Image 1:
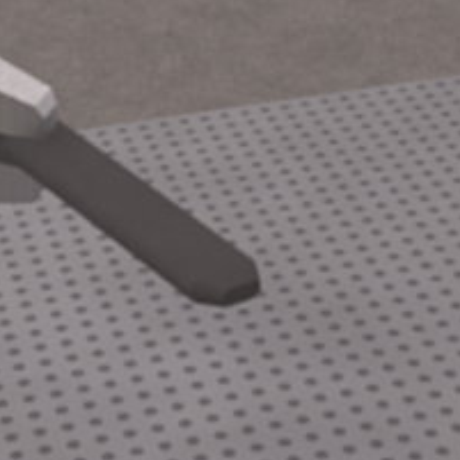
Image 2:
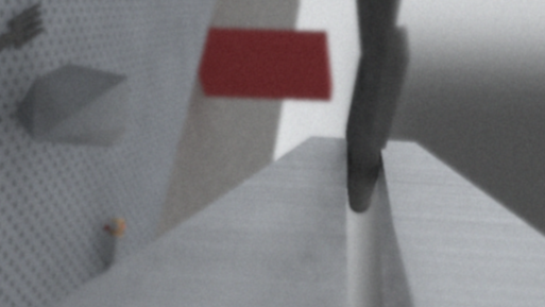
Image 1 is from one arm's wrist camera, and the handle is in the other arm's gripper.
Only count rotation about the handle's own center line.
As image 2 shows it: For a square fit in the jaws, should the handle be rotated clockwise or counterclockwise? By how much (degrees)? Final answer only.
8° clockwise
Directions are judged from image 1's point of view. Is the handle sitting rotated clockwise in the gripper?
Yes
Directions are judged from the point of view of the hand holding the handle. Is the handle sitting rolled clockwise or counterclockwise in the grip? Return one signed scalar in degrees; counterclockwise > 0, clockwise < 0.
8
